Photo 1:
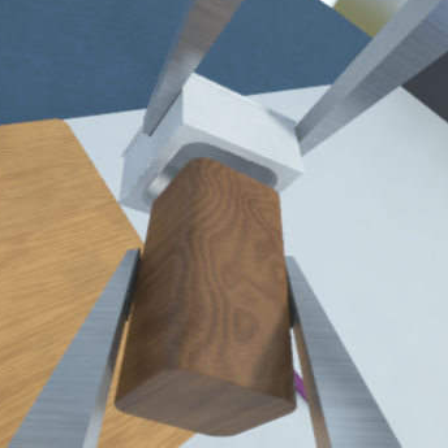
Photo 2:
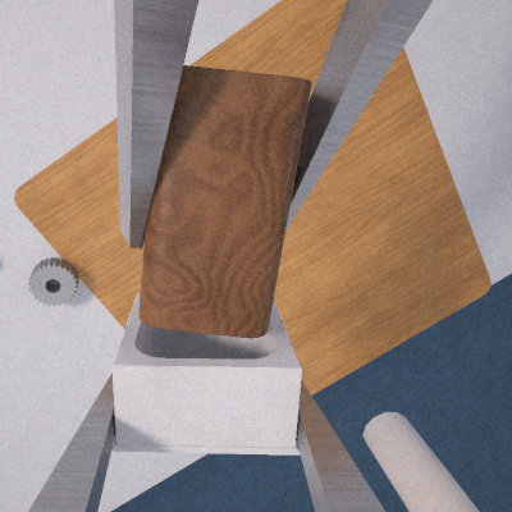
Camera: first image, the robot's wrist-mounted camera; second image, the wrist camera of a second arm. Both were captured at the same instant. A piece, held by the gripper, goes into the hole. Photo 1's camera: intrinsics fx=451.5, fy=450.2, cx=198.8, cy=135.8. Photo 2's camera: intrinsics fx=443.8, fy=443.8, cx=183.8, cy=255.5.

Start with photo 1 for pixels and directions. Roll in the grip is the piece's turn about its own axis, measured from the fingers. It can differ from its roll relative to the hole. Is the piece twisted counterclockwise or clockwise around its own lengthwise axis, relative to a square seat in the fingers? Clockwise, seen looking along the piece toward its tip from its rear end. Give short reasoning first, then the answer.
Across its tip, its midline runs from (169, 182) to (256, 221)
Square in the fingers, that would run from (163, 199) to (266, 206)
So it's rolled about 30° clockwise
Final answer: Clockwise
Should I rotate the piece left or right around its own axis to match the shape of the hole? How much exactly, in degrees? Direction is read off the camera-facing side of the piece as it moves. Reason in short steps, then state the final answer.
Across its tip, its midline runs from (169, 182) to (256, 221)
Matched to the hole, that would run from (169, 182) to (256, 221)
So it's rolled about 0°
Final answer: 0 degrees
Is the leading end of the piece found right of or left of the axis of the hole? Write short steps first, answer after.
Tip at (214, 202), hole at (208, 189)
Gap along the axis ≈ 9.0 mm
Pushed straight in, it lands at (213, 186)
Its miss has a component of 5.1 px right
Scale that way ≈ 2.21 px/mm
Offset = 5.1 / 2.21 = 2.3 mm
Final answer: Right
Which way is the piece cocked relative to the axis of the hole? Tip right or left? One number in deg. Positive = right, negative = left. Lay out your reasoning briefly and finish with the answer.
Tip at (214, 202)
50 mm back along its center line: (207, 311)
If it were straight, that would be at (220, 314)
The difference has a component of 12.4 px left
At about 2.8 px/mm, that's 12.4 / 2.8 = 4.4 mm
Its rear end leans asin(4.4 / 50) = 5° that way, so its tip points right
Final answer: 5
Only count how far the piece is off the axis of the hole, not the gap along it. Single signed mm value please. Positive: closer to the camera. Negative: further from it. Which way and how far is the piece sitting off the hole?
1.6
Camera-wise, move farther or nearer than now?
Farther
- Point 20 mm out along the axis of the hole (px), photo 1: (210, 226)
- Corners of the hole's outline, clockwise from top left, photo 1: (189, 139), (281, 176), (223, 229), (139, 201)
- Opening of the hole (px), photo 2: (205, 324)
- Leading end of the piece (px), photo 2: (202, 305)
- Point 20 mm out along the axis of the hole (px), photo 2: (205, 276)
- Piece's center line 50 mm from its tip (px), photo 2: (219, 173)
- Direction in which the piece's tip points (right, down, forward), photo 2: [-0.10, 0.95, 0.30]
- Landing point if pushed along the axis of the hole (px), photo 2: (202, 327)
